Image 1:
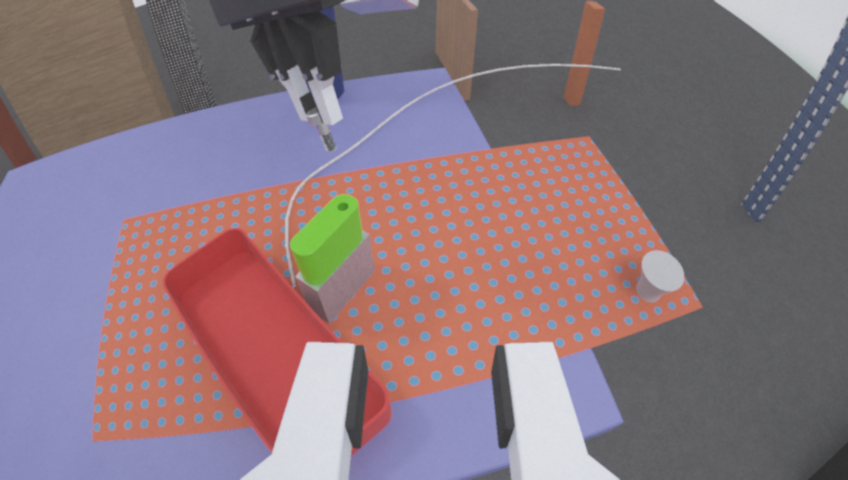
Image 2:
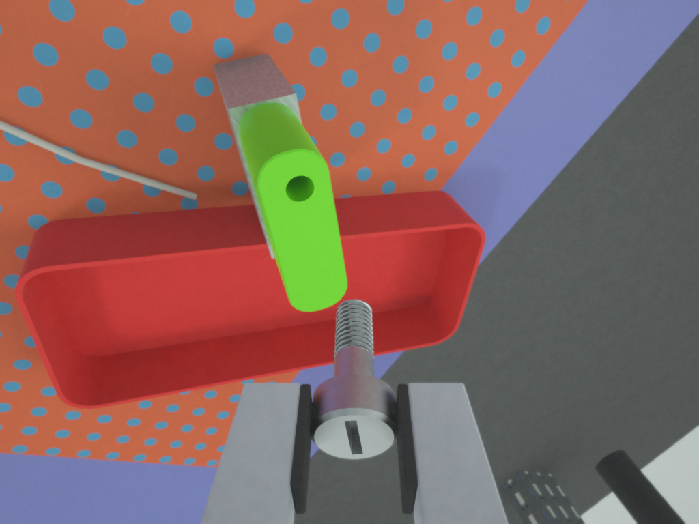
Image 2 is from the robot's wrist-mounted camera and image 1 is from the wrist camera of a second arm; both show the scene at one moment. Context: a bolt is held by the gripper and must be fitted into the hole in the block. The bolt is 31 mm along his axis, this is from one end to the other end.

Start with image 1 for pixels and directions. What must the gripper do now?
Tilt the bolt's tail end 11° right and 15° to the near side, pivoting on its tip. Shift the bolt 0.6 mm right and 1.3 mm to the near side. Then push it straight in.
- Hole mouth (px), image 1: (342,206)
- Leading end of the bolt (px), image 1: (331,149)
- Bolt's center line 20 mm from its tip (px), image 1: (321,124)
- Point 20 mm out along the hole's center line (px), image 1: (339,188)
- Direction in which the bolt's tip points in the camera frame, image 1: [0.23, 0.75, 0.63]
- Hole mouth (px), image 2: (300,188)
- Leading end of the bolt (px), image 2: (354,311)
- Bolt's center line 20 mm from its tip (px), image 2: (354,385)
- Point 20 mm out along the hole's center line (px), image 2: (316,222)
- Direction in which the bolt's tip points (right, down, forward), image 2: [0.00, -0.63, 0.78]
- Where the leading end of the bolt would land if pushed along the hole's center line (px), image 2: (295,188)
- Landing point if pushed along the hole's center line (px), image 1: (341,205)
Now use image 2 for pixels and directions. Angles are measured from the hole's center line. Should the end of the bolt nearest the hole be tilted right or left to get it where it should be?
left
